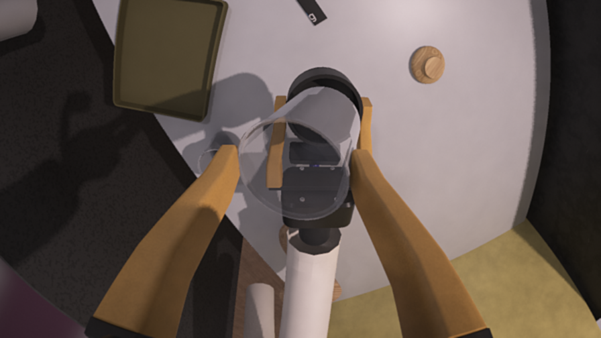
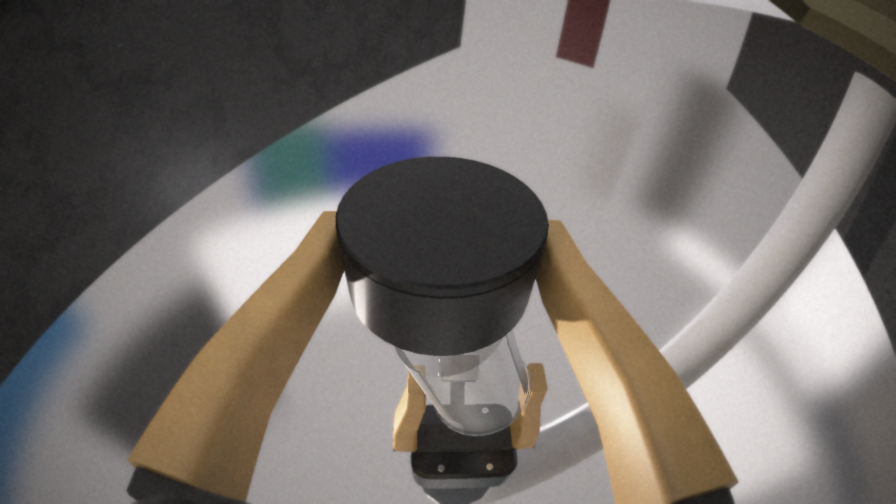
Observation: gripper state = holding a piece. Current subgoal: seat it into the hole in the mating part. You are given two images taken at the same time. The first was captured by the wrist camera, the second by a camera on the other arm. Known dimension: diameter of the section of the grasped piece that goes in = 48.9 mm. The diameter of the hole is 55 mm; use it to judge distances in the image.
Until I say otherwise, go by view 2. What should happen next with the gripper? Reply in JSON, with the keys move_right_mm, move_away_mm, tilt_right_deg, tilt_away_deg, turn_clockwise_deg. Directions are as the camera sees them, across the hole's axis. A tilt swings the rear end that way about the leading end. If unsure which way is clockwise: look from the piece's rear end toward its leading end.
{"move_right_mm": -4.3, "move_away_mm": -5.6, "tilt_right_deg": -19, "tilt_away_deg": 0, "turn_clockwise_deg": 0}

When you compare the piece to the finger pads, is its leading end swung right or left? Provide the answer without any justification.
left
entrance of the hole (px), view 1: (324, 112)
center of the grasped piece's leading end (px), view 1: (322, 123)
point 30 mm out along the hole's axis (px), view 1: (328, 128)
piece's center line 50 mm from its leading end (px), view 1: (297, 162)
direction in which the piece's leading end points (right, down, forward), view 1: [0.32, -0.53, 0.79]
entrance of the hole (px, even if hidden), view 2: (439, 278)
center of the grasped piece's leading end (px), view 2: (448, 324)
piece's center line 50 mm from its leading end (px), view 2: (476, 379)
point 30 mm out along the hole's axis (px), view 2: (437, 329)
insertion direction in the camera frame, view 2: [0.04, -0.73, -0.68]
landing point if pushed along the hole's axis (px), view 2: (452, 266)
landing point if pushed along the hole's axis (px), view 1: (319, 105)
